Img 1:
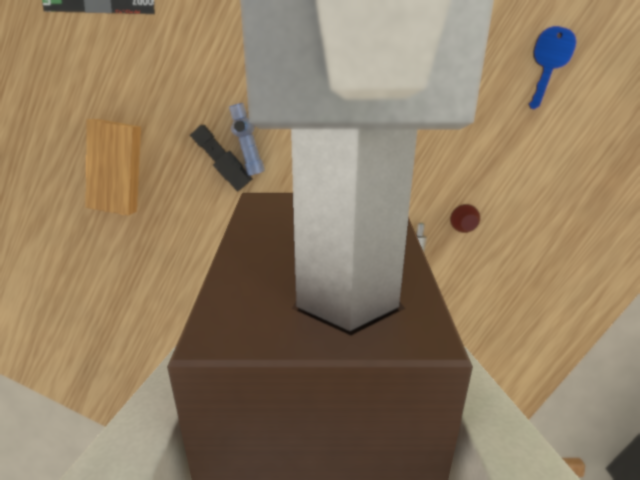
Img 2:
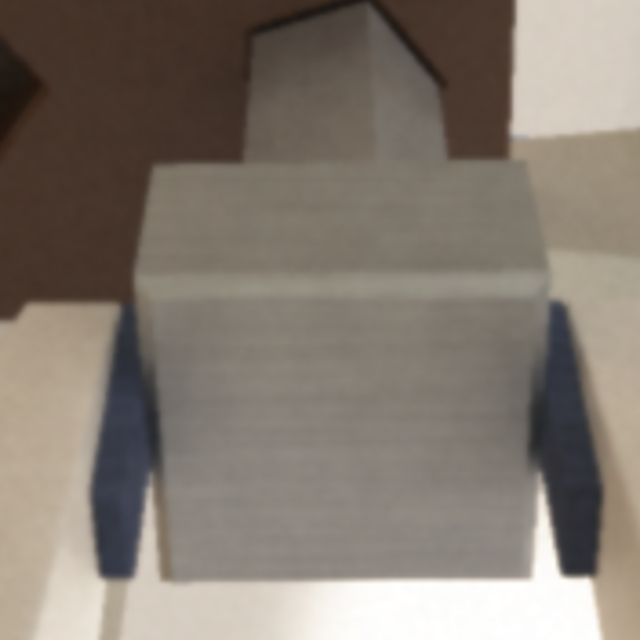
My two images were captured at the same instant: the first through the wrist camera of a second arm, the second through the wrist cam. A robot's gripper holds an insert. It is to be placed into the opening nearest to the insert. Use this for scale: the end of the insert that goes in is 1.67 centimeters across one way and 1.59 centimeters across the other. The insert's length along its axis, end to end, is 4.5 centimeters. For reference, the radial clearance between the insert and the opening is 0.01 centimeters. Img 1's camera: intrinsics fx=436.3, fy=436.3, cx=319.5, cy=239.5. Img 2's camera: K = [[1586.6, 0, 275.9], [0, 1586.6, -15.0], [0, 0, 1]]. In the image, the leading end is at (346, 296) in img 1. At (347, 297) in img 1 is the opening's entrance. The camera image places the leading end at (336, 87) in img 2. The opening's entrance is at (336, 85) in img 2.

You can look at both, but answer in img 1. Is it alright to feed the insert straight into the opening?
Yes. It's lined up and straight, so guide it straight in.
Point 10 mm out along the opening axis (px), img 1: (349, 246)
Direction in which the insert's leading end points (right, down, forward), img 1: [0.00, 0.88, 0.47]
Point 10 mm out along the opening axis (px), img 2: (337, 144)
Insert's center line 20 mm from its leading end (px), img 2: (339, 215)
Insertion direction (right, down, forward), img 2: [0.03, -0.43, 0.90]
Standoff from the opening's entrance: 0 mm
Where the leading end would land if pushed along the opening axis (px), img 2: (336, 86)
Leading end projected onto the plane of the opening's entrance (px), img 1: (346, 297)
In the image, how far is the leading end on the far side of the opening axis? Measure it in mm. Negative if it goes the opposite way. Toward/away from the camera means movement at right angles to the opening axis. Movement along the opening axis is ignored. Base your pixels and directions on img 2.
0
